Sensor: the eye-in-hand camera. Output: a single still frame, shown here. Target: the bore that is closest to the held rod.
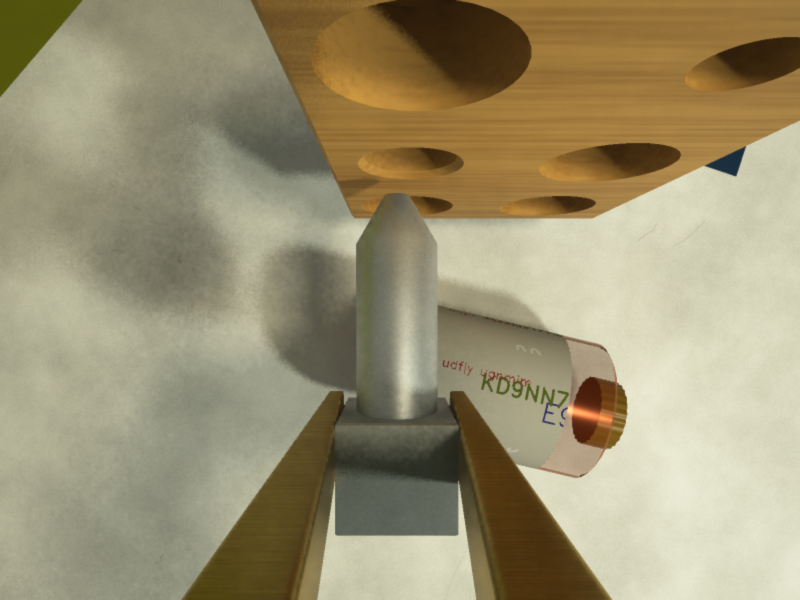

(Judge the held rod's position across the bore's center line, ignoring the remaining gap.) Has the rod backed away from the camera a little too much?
Yes

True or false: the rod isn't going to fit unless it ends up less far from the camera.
True

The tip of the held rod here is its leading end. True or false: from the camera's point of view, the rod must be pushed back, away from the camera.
False

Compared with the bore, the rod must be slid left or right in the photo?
Right

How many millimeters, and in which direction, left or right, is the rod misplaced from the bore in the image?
4.2 mm, left

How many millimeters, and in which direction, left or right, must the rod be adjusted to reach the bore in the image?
4.2 mm, right

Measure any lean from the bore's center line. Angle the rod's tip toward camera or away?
away

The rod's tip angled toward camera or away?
toward
